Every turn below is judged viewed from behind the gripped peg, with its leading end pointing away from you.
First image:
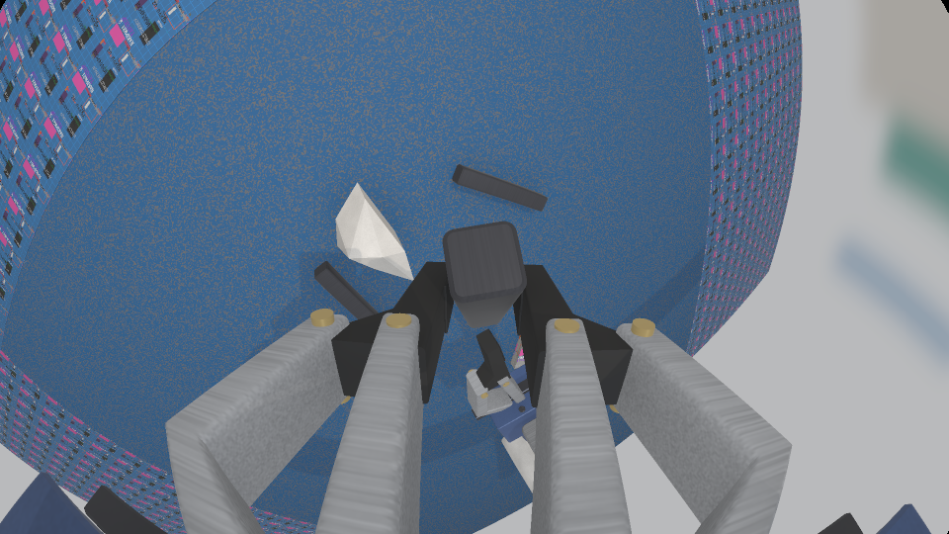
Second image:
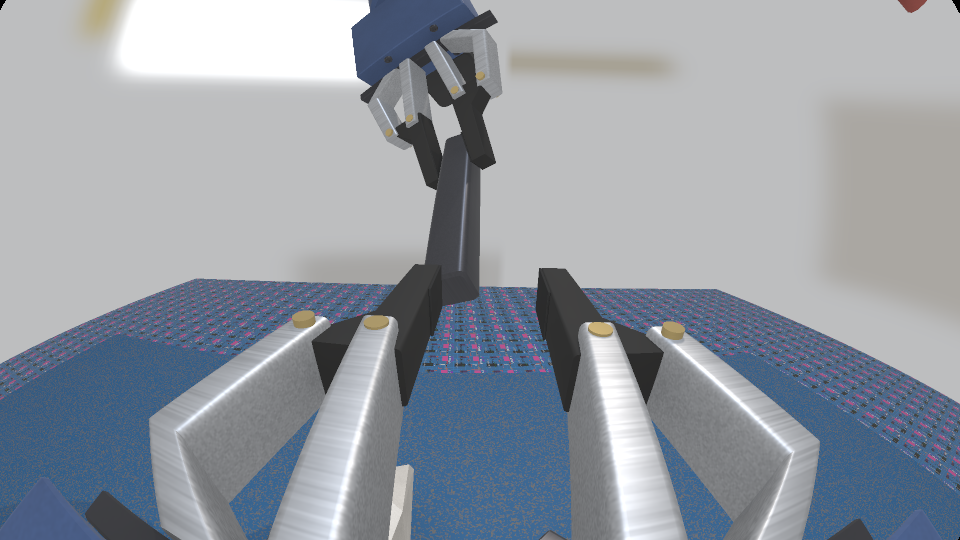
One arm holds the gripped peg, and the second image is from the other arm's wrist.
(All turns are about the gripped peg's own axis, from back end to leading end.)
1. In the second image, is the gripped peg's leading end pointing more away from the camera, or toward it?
Toward
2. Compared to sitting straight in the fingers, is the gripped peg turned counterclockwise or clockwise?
Counterclockwise
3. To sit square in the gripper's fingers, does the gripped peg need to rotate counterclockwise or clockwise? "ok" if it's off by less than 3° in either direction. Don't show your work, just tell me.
Clockwise
